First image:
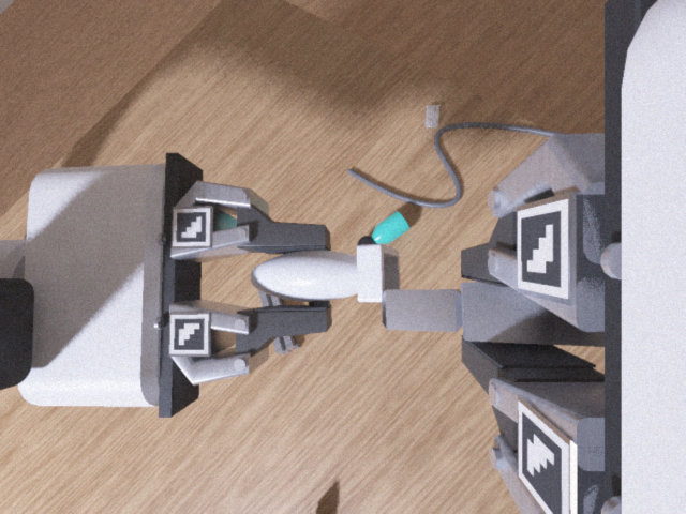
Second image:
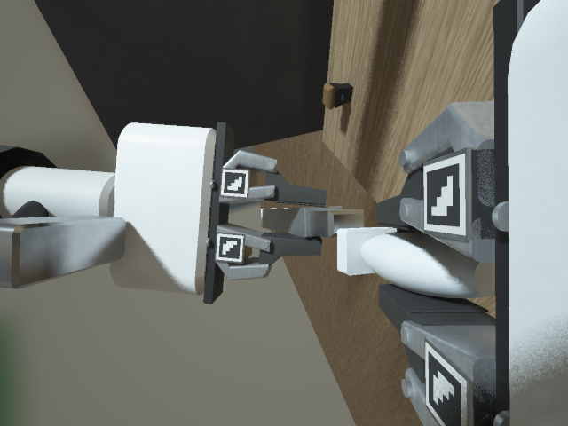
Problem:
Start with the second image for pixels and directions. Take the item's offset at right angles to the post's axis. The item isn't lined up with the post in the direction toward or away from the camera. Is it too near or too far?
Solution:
Too far

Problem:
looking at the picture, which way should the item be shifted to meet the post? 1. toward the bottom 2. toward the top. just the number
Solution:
2
